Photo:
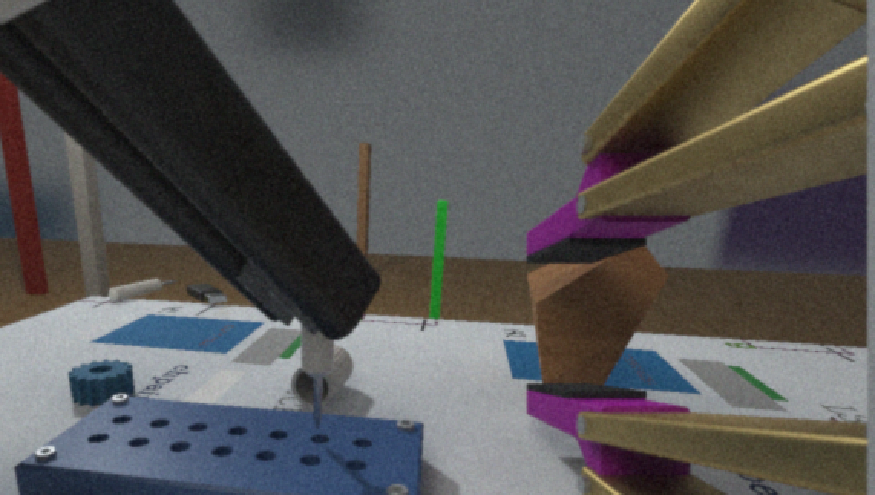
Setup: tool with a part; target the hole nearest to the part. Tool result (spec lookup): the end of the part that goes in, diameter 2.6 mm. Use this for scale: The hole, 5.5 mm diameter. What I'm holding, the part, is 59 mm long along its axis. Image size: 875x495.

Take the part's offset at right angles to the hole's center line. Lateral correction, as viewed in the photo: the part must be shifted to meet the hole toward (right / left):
Right
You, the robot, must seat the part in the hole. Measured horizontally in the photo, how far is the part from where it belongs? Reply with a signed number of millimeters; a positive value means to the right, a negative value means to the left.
-0.8 mm
